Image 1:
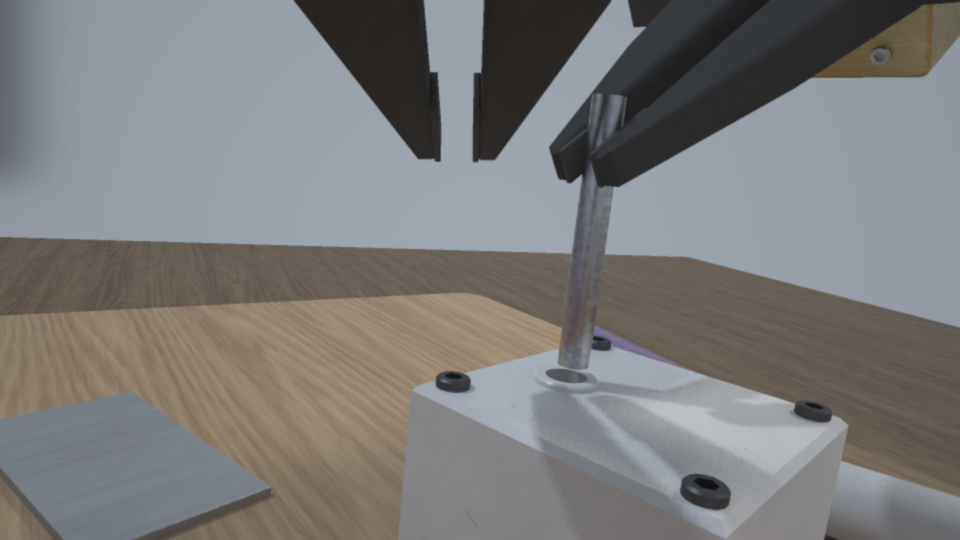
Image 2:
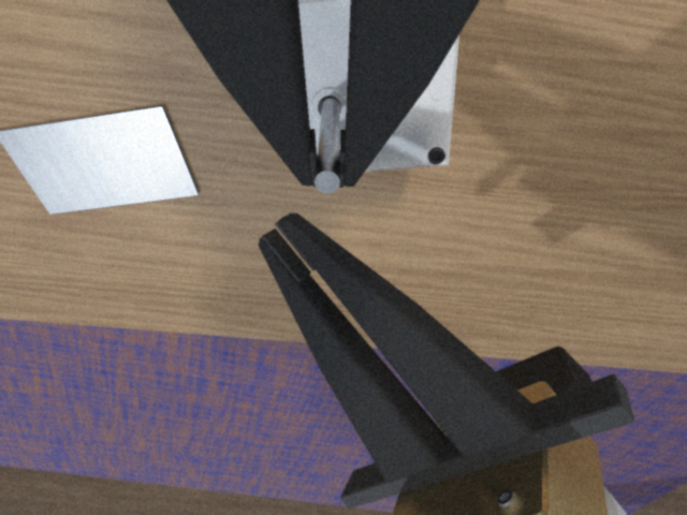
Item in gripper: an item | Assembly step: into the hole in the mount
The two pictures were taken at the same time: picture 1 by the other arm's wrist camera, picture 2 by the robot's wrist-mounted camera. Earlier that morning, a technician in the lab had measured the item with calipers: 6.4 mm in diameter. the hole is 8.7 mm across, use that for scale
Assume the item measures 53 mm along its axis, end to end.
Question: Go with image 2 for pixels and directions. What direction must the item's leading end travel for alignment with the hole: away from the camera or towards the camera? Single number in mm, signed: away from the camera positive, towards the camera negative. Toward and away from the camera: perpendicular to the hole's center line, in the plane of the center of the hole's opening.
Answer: 1.0

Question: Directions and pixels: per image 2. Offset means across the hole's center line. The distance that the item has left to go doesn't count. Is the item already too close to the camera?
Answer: Yes

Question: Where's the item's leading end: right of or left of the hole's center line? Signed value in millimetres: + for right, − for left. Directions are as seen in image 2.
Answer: 0.5

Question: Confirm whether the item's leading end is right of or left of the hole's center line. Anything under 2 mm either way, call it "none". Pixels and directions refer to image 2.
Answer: none

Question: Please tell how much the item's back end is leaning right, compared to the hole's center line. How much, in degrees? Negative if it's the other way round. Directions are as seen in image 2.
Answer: 0
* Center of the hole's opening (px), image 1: [566, 375]
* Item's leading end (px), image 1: [573, 364]
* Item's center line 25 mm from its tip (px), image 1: [589, 243]
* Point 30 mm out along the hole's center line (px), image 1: [585, 230]
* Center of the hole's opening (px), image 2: [329, 107]
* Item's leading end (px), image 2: [330, 107]
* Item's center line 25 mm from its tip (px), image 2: [329, 136]
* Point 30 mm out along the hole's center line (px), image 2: [327, 143]
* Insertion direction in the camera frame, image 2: [0.00, -0.63, 0.78]
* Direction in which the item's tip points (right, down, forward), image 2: [-0.01, -0.63, 0.78]
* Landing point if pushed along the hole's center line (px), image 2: [331, 105]
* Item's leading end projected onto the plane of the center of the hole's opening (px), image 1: [571, 375]
